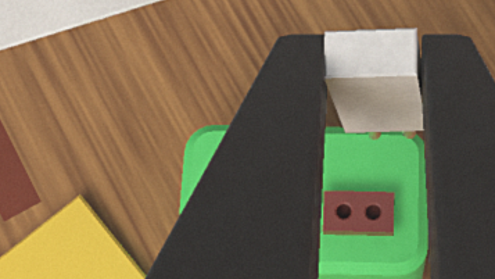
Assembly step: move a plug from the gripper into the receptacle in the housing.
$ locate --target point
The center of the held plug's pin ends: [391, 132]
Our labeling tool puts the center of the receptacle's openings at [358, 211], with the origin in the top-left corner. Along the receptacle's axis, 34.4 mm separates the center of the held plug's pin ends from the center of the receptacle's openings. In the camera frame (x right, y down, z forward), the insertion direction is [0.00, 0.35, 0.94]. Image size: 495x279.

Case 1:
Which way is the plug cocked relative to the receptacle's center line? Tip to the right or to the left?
right

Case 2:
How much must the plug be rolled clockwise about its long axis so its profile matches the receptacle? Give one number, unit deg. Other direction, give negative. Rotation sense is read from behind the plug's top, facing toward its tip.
1

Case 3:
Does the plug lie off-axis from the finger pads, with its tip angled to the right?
yes

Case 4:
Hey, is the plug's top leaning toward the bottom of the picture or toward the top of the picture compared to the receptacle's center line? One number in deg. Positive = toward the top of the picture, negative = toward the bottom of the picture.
0

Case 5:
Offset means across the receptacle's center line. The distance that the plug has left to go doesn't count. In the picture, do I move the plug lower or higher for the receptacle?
Move it lower in the picture.
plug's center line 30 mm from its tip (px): [372, 60]
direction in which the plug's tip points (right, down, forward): [0.09, 0.34, 0.94]
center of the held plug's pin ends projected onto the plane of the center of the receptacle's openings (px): [389, 192]
